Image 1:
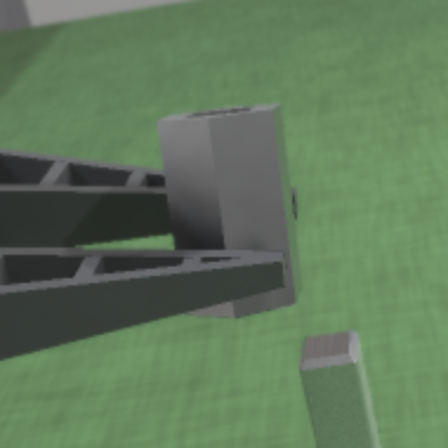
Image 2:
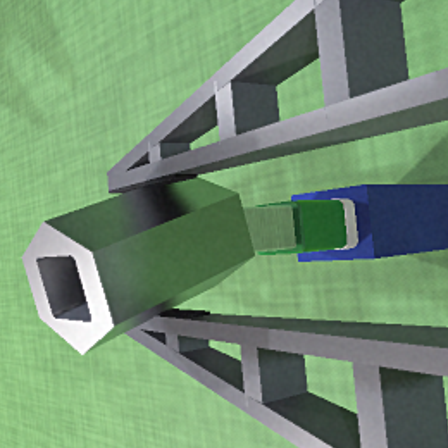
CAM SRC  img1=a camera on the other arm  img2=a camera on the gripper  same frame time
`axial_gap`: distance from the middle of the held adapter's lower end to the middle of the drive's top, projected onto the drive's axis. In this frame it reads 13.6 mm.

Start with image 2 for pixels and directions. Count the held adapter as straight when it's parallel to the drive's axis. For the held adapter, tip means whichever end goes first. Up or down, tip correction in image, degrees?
Down 14°

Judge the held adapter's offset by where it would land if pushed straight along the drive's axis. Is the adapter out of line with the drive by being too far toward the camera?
Yes

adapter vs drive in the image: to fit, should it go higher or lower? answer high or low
low

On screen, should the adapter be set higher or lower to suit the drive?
lower
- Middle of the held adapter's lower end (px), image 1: (245, 302)
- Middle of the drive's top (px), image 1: (327, 345)
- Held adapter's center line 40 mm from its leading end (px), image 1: (220, 116)
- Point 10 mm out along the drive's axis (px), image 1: (319, 305)
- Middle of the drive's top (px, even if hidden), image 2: (186, 234)
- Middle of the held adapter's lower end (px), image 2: (201, 228)
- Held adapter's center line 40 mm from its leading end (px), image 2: (66, 287)
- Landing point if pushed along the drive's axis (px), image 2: (238, 226)
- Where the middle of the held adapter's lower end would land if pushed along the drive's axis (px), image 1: (258, 356)
